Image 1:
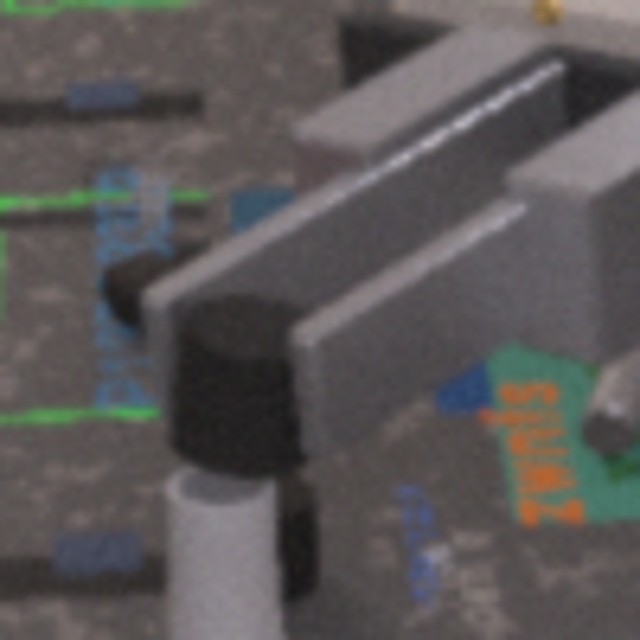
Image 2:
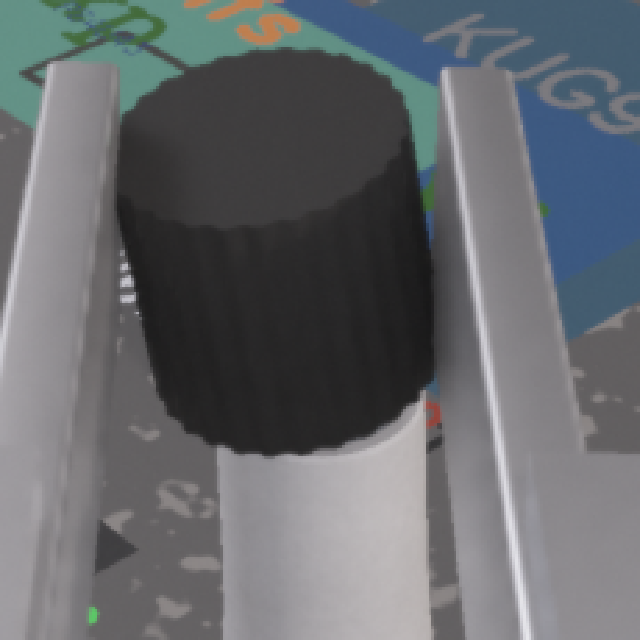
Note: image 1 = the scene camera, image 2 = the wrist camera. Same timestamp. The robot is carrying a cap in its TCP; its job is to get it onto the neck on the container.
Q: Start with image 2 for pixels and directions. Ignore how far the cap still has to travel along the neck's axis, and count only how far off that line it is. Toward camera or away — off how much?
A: 2.9 mm toward the camera.

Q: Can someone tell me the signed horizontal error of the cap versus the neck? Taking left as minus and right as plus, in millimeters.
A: -1.3 mm

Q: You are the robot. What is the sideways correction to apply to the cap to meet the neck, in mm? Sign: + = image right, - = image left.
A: +1.3 mm

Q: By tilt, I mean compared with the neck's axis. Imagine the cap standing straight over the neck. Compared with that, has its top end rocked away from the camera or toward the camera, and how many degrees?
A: Toward the camera, 5 degrees.

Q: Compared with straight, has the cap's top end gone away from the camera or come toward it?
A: Toward

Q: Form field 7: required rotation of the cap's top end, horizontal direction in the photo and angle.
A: Right, 7°
